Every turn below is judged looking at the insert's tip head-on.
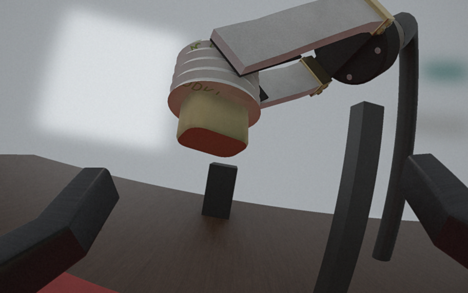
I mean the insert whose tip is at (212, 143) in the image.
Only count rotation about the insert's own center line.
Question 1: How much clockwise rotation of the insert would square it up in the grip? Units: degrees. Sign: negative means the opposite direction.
-13
